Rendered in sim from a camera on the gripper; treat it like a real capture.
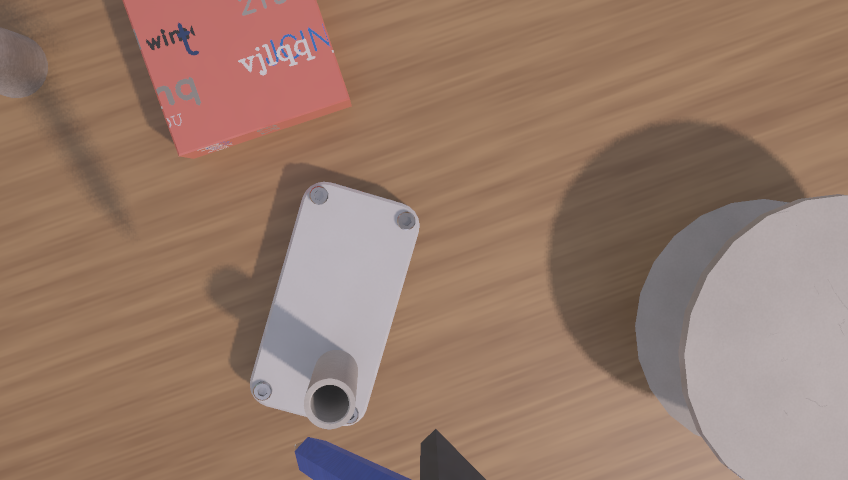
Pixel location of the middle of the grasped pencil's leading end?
(296, 445)

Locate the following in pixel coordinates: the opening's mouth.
(329, 404)

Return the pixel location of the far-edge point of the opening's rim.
(325, 422)

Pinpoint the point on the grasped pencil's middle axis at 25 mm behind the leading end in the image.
(317, 457)

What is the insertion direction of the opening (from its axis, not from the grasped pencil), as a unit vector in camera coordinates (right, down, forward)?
[-0.06, -0.06, 1.00]

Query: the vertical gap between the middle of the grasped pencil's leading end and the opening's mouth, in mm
37.4

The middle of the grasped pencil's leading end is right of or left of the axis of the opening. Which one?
left

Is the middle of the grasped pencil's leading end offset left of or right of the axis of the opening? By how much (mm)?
6.2 mm left

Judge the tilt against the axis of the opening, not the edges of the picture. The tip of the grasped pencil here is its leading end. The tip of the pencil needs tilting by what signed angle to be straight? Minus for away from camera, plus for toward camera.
+15°

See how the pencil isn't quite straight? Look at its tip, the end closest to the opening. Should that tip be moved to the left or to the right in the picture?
Right

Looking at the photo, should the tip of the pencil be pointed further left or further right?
It should be pointed further right.

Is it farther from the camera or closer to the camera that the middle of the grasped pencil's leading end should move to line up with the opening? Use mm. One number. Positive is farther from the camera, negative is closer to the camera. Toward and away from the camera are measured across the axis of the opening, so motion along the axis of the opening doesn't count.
-2.1
